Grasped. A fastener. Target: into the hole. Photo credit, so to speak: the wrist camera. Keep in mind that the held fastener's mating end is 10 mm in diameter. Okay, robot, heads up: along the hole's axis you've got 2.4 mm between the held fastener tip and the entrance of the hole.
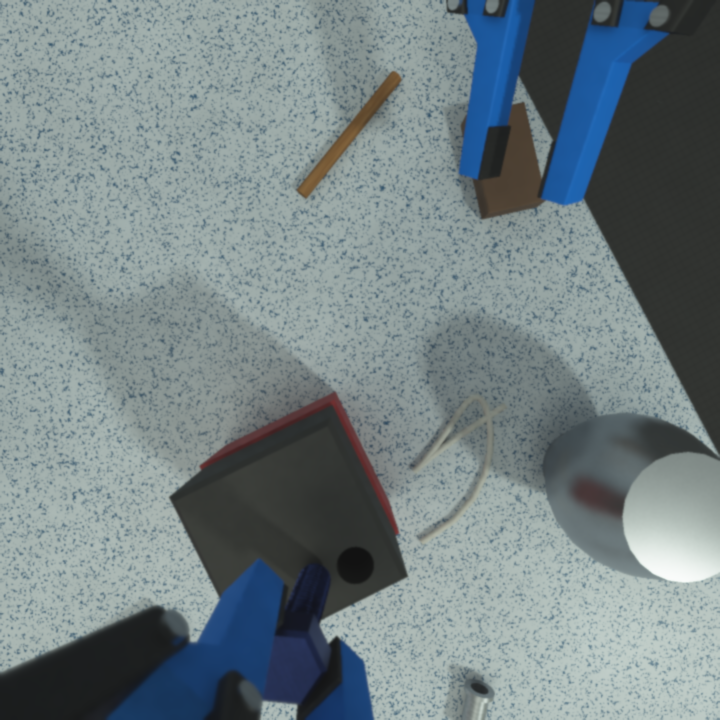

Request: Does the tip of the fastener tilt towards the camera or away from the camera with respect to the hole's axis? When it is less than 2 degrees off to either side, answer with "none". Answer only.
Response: none
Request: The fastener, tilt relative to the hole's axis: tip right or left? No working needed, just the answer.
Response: Right
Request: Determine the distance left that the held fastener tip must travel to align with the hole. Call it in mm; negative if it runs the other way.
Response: -12
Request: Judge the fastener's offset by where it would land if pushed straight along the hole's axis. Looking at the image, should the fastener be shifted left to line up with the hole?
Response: No
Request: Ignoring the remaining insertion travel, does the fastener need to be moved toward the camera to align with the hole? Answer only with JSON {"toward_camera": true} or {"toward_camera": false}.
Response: {"toward_camera": true}
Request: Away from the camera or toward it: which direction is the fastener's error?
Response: Away from the camera.
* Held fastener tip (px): x=315, y=578
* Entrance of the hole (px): x=355, y=565
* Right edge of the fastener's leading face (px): x=330, y=579
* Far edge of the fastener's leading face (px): x=314, y=594
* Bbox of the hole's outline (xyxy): [336, 546, 374, 584]
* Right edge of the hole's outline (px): x=374, y=565
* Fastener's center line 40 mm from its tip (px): x=291, y=647
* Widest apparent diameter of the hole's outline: 38 px
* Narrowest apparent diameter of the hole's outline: 37 px
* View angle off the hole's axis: 21.5 degrees
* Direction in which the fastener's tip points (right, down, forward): [0.05, 0.01, 1.00]
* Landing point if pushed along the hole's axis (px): x=315, y=575
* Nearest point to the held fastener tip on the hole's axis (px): x=355, y=568
